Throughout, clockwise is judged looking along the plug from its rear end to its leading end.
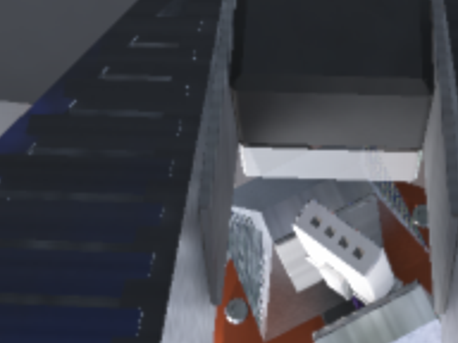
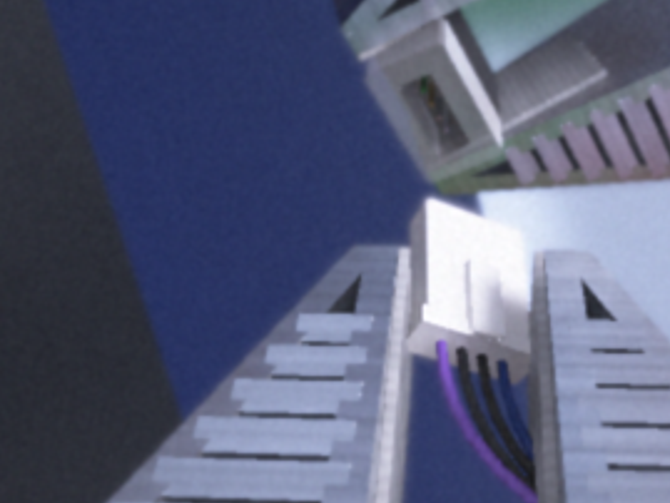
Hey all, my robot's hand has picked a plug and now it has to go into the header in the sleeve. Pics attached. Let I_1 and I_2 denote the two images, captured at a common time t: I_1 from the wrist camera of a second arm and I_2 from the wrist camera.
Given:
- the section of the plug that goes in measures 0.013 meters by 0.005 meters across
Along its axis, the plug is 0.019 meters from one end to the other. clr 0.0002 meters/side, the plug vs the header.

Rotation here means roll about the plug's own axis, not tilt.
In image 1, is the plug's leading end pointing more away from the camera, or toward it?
Toward
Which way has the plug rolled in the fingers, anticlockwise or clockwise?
Clockwise
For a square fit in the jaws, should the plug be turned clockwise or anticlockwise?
Anticlockwise
